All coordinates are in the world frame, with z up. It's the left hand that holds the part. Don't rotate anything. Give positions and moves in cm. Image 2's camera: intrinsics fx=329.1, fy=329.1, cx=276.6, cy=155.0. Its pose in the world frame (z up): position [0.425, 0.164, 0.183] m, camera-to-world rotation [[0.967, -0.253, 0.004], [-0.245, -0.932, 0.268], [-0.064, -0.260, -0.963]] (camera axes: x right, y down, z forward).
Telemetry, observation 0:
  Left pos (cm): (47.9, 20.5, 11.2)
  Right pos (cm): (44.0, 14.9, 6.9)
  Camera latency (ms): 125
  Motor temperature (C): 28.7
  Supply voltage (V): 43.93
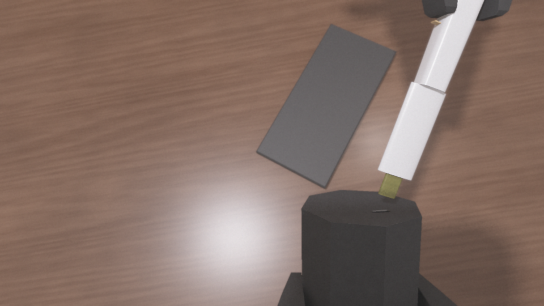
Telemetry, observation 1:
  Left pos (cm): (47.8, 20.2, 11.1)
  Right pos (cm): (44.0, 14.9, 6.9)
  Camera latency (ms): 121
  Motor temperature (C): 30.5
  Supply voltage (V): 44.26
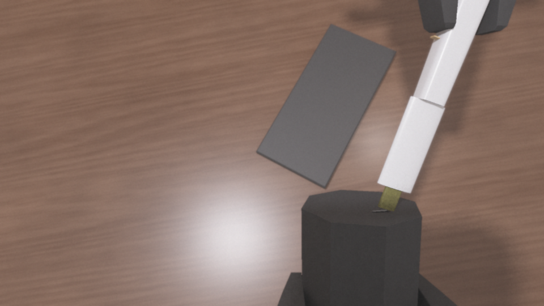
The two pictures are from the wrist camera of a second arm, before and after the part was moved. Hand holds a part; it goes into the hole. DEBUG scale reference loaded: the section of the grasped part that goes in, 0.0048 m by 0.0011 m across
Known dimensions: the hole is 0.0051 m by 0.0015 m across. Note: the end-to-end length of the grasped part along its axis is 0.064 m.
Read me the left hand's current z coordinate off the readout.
11.1

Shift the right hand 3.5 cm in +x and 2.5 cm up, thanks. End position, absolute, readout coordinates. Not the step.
(47.5, 14.9, 9.4)

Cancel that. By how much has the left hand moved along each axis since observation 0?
(-0.1, -0.3, -0.1)
